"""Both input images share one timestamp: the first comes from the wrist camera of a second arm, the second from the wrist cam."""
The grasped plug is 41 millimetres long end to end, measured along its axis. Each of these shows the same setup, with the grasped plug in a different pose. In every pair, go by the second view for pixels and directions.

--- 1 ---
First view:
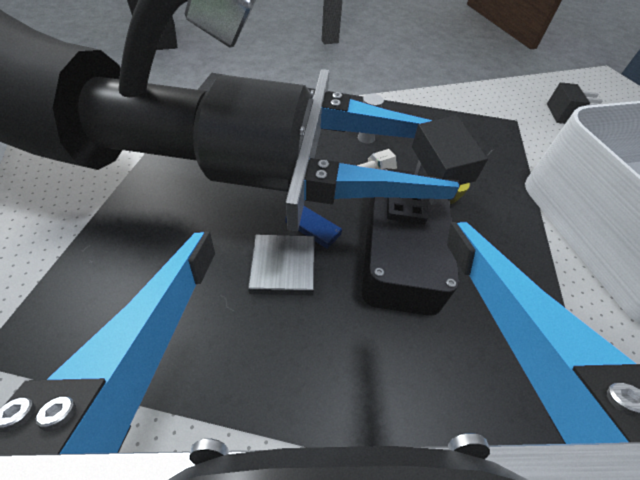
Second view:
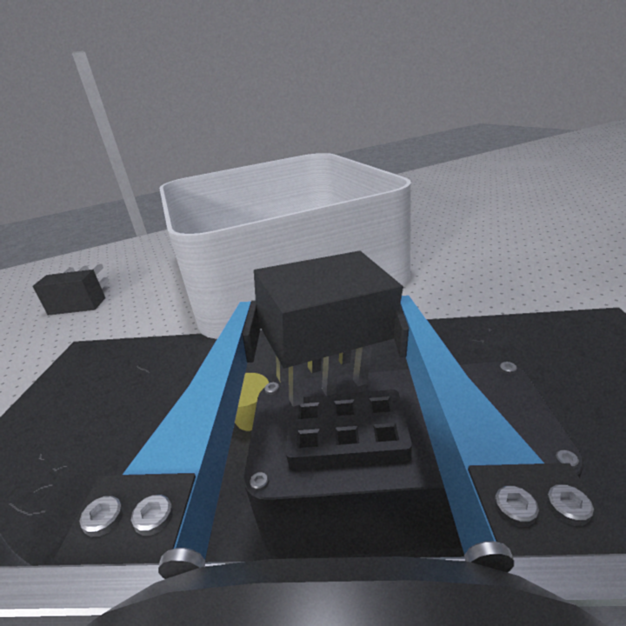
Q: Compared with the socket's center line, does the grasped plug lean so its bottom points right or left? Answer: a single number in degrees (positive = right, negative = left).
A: -8

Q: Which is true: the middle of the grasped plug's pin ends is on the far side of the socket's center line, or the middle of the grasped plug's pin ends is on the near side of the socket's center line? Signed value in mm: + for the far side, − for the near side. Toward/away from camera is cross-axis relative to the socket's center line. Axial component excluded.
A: 16.1

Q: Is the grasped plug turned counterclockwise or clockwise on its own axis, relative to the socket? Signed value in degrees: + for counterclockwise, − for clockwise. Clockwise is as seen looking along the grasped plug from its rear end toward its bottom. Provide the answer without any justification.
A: 24

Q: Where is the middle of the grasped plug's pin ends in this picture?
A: (321, 379)

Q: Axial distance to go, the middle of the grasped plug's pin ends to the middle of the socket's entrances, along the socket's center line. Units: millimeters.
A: 4.6 mm

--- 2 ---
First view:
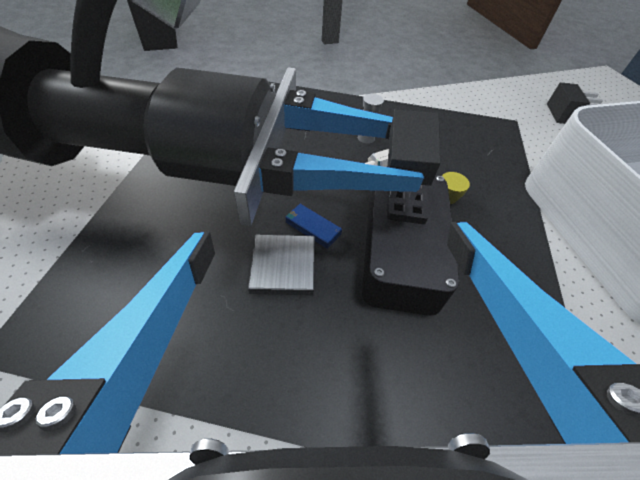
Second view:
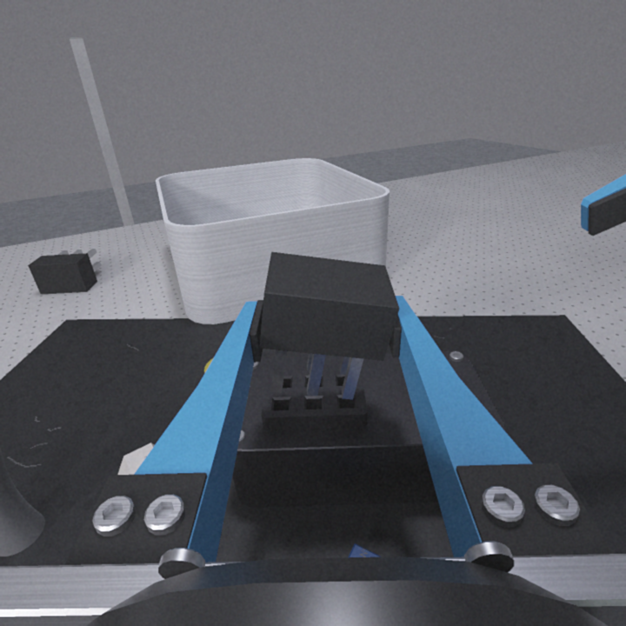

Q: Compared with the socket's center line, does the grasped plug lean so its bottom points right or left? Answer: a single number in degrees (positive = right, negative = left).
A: -10

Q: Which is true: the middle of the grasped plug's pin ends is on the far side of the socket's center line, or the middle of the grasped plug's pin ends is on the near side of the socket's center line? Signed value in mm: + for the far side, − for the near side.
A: -6.5

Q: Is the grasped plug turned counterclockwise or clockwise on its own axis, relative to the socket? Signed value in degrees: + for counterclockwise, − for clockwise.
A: 1

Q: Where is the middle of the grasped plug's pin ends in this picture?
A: (312, 379)

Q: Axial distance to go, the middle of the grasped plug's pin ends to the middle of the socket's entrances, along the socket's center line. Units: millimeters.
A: 11.2 mm

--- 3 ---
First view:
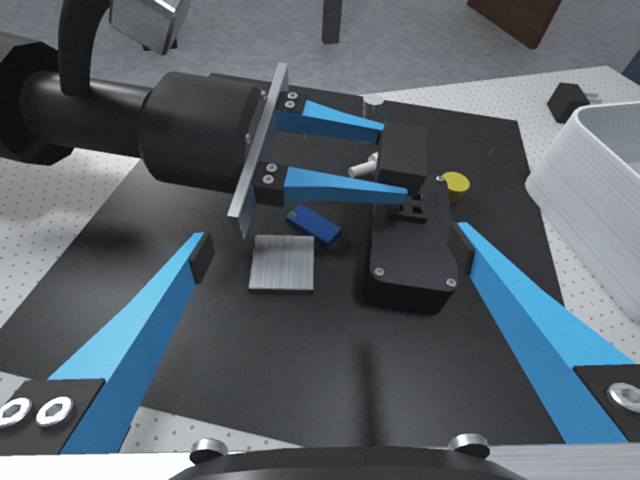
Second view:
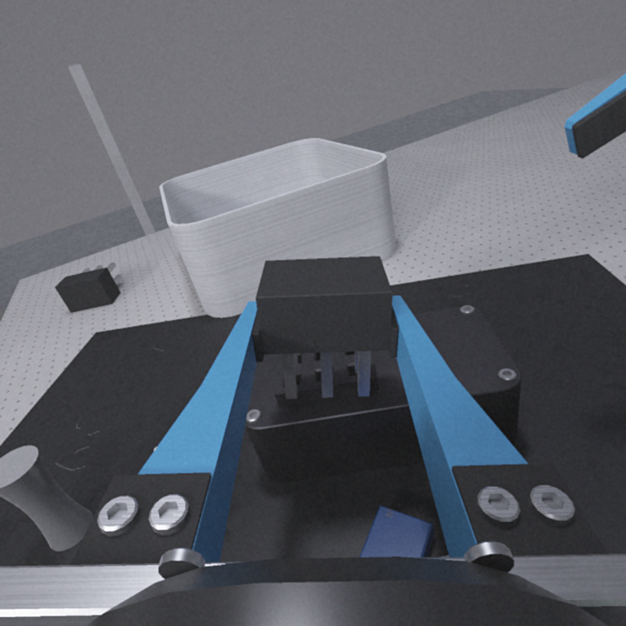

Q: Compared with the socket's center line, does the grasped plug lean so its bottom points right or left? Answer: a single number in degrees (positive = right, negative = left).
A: -10

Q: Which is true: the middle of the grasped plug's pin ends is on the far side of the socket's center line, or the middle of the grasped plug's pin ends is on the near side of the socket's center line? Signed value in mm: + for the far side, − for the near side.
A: -14.2

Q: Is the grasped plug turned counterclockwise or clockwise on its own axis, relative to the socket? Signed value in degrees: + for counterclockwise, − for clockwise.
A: 0

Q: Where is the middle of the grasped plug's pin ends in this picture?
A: (327, 382)

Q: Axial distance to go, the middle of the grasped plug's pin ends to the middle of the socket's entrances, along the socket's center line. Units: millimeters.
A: 3.2 mm

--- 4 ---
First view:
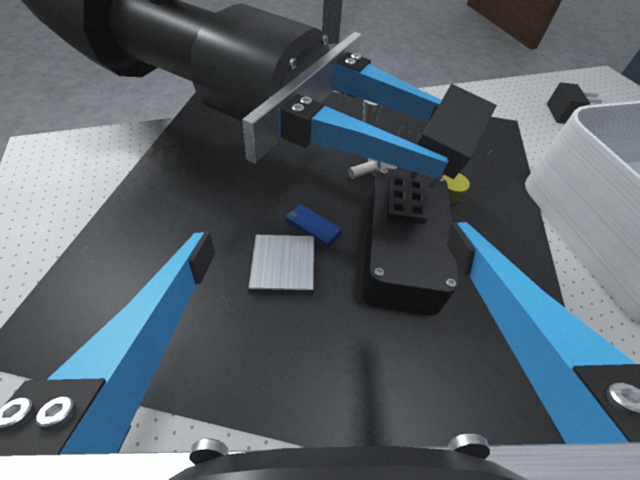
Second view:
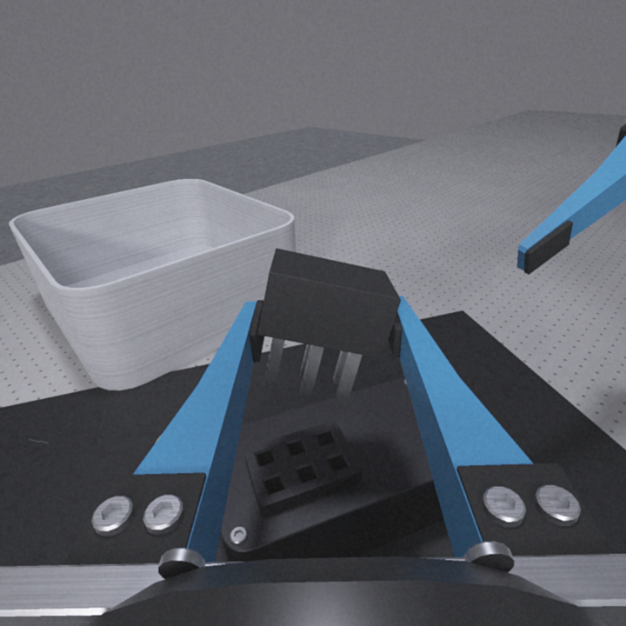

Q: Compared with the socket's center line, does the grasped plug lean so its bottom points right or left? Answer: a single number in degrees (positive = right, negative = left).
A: -15

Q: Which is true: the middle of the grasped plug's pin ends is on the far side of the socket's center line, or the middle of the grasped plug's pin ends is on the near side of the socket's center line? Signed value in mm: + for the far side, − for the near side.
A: 6.3

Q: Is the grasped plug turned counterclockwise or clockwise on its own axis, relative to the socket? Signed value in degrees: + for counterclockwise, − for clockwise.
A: -21

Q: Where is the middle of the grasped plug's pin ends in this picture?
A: (305, 384)

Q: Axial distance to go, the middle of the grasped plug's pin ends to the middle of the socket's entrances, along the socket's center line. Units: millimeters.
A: 30.4 mm

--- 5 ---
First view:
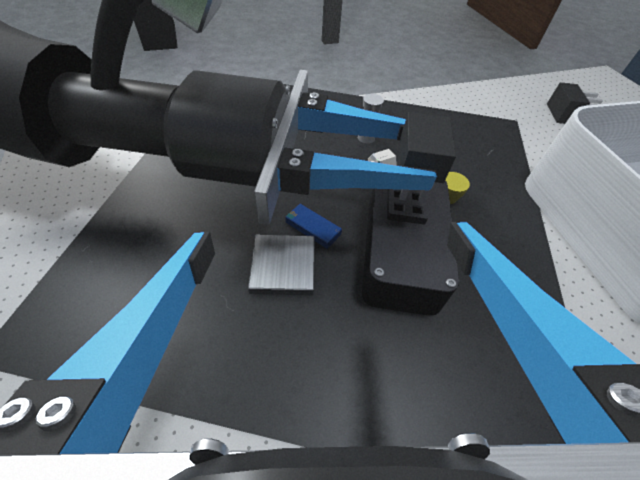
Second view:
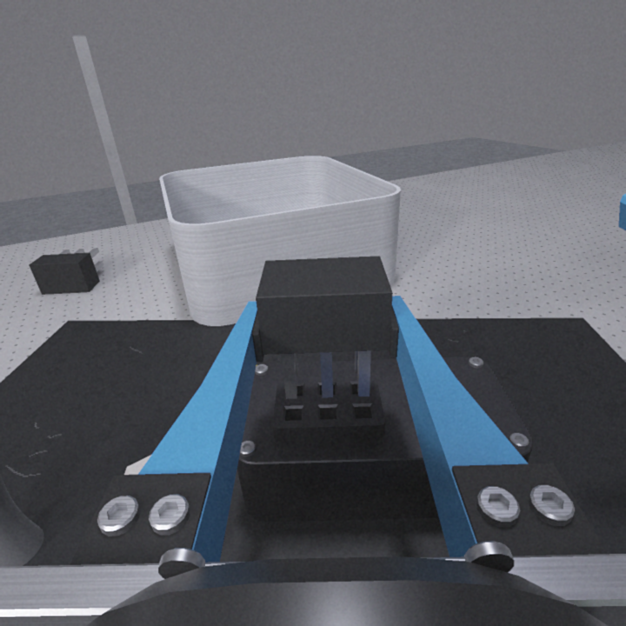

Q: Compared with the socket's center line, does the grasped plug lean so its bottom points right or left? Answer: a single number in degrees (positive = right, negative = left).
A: 0

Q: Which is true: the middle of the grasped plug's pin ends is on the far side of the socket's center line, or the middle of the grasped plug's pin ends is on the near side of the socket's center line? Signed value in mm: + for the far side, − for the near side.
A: 0.0

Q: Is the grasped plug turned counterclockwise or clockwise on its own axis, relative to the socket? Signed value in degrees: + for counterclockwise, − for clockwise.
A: 0

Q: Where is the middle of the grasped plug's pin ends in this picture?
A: (327, 382)

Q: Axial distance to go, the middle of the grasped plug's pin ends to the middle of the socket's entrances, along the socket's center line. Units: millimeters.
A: 8.2 mm

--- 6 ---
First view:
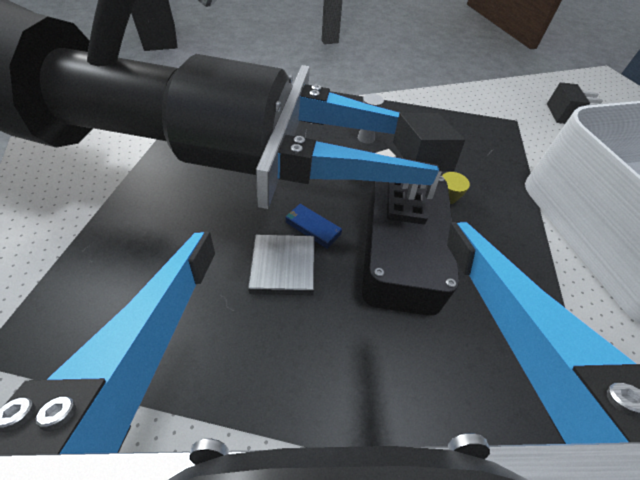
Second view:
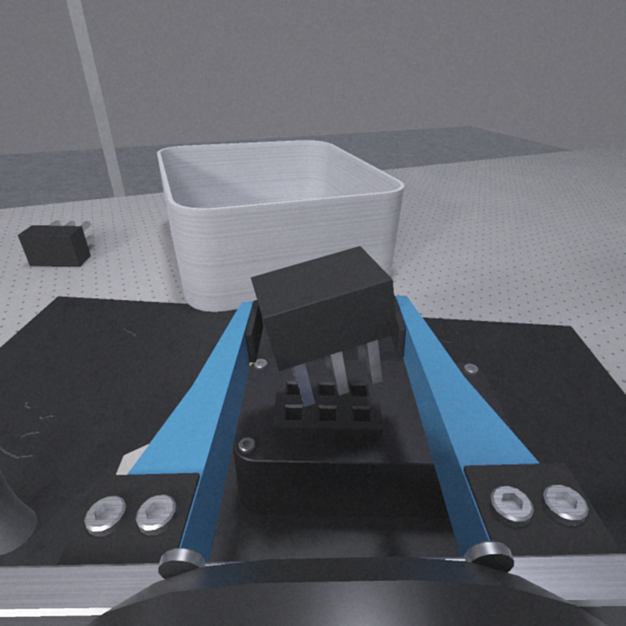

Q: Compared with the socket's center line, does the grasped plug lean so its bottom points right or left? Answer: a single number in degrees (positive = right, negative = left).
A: 12

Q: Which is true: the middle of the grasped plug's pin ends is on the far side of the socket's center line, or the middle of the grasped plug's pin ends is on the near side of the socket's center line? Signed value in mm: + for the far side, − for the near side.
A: 0.6

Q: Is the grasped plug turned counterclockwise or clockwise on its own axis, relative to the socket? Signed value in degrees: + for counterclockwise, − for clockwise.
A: 16

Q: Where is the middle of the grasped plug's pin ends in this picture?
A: (336, 378)

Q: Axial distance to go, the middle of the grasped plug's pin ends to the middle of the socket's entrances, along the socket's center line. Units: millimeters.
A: 10.3 mm
